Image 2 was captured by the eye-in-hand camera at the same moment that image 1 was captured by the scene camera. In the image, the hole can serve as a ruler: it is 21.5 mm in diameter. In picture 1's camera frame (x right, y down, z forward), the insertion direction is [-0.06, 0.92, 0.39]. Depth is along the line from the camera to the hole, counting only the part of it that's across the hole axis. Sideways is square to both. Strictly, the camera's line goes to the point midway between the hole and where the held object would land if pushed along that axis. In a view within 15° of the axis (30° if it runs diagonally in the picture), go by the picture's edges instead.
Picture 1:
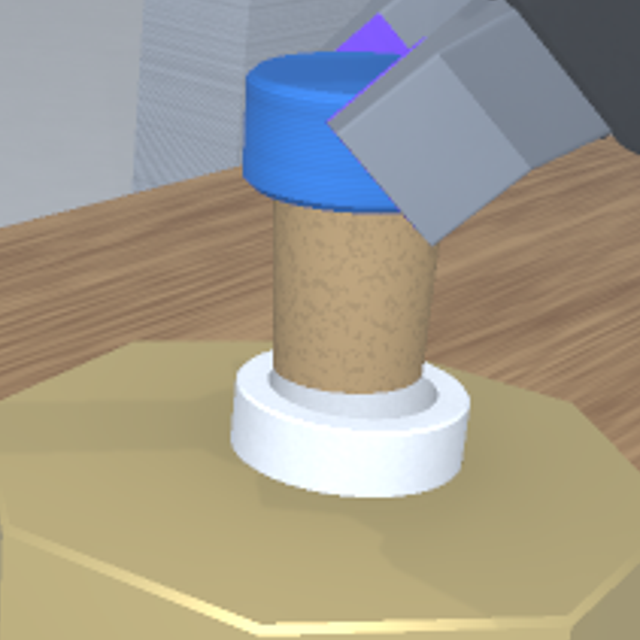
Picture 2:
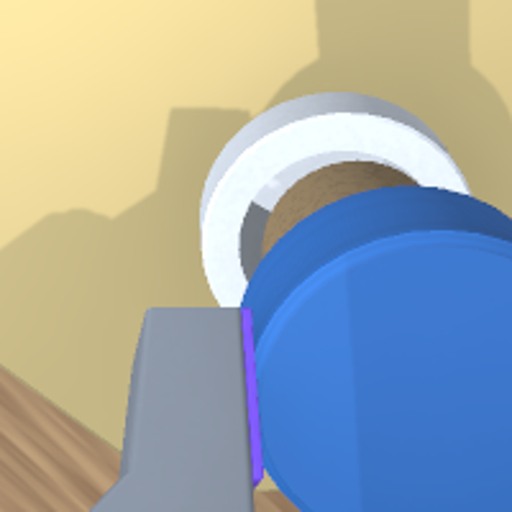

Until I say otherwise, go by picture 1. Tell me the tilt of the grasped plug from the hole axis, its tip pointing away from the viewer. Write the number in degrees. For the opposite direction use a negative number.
-1

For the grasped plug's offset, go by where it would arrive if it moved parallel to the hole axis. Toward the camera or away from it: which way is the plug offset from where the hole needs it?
Away

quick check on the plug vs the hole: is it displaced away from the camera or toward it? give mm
away from the camera, 0.9 mm

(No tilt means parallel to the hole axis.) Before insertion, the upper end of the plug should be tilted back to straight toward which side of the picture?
Right
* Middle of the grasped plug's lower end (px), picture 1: (347, 367)
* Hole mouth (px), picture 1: (352, 385)
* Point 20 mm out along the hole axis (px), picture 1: (370, 235)
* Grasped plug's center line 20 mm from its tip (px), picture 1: (357, 214)
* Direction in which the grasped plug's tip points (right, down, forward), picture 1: [-0.02, 0.93, 0.37]
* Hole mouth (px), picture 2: (338, 244)
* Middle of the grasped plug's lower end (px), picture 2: (351, 245)
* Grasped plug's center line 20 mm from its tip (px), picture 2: (386, 317)
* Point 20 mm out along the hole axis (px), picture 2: (363, 322)
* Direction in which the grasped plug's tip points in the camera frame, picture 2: [0.09, -0.35, 0.93]
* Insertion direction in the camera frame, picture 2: [0.12, -0.38, 0.92]
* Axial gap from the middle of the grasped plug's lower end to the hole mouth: 2.0 mm
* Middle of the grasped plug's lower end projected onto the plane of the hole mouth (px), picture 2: (349, 238)
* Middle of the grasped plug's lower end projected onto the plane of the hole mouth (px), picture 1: (345, 381)

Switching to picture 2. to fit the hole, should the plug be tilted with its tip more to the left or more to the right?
right

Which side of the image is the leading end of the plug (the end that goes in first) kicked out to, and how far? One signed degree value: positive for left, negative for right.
2°

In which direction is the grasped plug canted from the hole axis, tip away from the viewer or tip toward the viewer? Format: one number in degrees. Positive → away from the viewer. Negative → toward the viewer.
+2

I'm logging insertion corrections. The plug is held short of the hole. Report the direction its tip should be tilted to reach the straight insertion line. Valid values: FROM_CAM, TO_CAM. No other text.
TO_CAM
